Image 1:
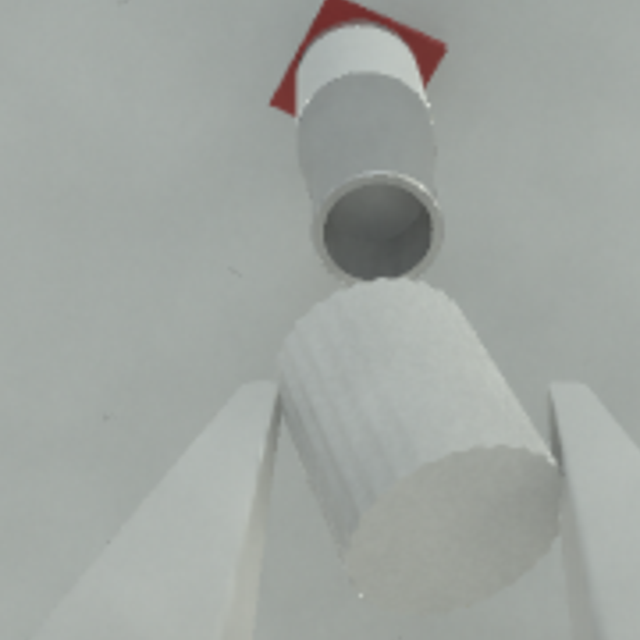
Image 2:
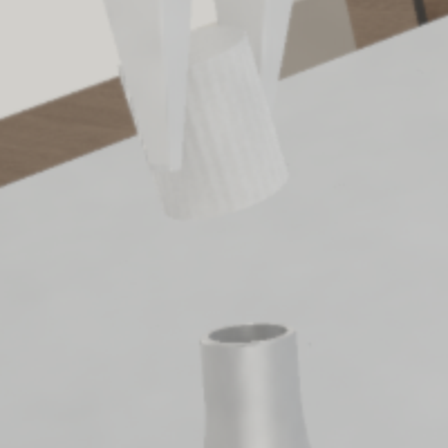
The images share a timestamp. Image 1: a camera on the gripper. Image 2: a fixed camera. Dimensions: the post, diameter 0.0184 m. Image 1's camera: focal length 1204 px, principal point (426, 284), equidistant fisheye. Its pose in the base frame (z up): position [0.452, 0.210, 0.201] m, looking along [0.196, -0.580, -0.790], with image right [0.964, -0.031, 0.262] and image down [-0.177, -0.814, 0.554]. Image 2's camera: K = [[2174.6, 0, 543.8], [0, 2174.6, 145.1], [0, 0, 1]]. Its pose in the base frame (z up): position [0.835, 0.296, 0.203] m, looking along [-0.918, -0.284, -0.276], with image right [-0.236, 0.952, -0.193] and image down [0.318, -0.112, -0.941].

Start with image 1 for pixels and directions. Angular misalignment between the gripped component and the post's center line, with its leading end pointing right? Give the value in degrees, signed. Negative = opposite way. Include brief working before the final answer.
Leading end at (372, 363)
20 mm back along its center line: (429, 475)
If it were straight, that would be at (383, 466)
The difference has a component of 44.7 px right
At about 9.43 px/mm, that's 44.7 / 9.43 = 4.7 mm
Its tail end leans asin(4.7 / 20) = 14° that way, so its leading end points left
Answer: -14
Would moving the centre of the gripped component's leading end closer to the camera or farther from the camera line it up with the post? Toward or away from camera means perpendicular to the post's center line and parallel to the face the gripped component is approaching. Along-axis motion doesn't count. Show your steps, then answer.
Image 1: leading end at (372, 363), post at (378, 233)
Image 2: leading end at (225, 192), post at (247, 333)
Let g be the gap along the axis, d the offset away from image 1's camera, and s the offset to the right in image 1
s ≈ -2.7 mm
In image 1 it looks 15.2 mm out along the axis: 0.45 g + 0.89 d + 0.02 s = 15.2
In image 2 it looks 27.0 mm out along the axis: 0.97 g + 0.08 d - 0.21 s = 27.0
Solving: g = 27.0 mm, d = 3.5 mm
Answer: Closer
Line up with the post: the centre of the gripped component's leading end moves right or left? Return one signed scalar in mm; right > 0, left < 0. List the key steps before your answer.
Leading end at (372, 363), post at (378, 233)
Gap along the axis ≈ 26.8 mm
Pushed straight on, it lands at (361, 257)
Its miss has a component of 19.7 px left
Scale that way ≈ 7.27 px/mm
Offset = 19.7 / 7.27 = 2.7 mm
Answer: 2.7
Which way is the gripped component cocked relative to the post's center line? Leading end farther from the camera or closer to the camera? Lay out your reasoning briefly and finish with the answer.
Leading end at (372, 363)
20 mm back along its center line: (429, 475)
If it were straight, that would be at (383, 466)
The difference has a component of 18.6 px farther from the camera
At about 7.36 px/mm, that's 18.6 / 7.36 = 2.5 mm
Its tail end leans asin(2.5 / 20) = 7° that way, so its leading end points closer to the camera
Answer: Closer
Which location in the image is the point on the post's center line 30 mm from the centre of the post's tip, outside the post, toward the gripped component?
(394, 350)
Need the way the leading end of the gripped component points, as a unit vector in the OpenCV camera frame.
[-0.34, -0.55, 0.76]
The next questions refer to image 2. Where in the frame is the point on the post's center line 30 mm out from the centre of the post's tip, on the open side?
(236, 178)
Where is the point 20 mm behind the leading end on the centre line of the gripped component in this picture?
(195, 95)
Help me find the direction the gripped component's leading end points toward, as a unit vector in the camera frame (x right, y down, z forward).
[0.23, 0.91, 0.34]
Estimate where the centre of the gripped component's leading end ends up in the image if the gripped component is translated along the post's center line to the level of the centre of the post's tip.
(236, 329)
